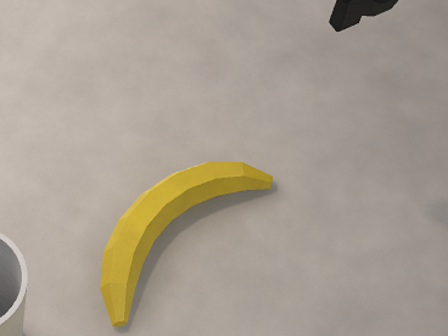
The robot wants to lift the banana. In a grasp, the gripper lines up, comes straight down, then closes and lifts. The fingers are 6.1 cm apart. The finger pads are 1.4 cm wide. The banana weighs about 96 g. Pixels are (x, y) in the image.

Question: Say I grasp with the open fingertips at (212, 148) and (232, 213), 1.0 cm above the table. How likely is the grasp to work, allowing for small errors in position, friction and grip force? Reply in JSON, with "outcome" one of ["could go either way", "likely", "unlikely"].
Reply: {"outcome": "likely"}
